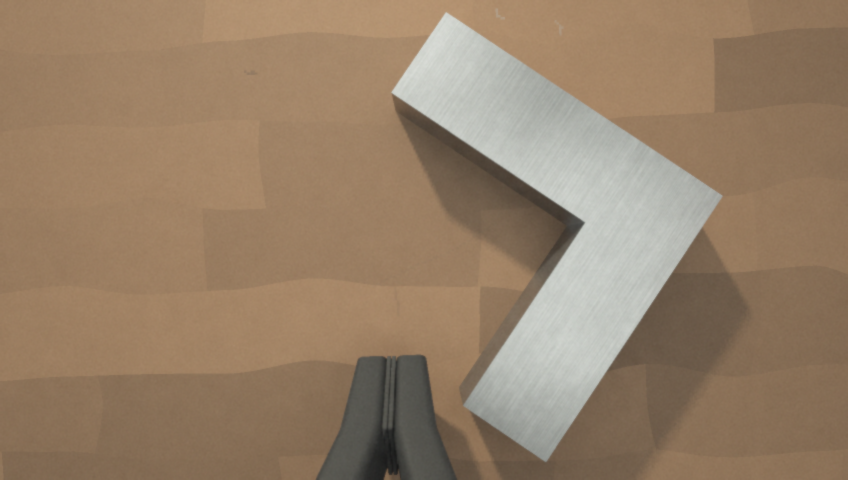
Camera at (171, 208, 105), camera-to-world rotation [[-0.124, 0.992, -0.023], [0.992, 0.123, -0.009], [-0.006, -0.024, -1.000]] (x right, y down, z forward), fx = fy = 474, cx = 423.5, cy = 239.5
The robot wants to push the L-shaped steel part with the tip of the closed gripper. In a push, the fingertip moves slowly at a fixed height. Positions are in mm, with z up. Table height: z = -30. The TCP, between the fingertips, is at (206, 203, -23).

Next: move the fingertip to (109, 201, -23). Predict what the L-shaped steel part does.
It slides, and turns clockwise by about 25° (seen from above).

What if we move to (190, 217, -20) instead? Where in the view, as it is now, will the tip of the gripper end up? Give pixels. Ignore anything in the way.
(450, 329)
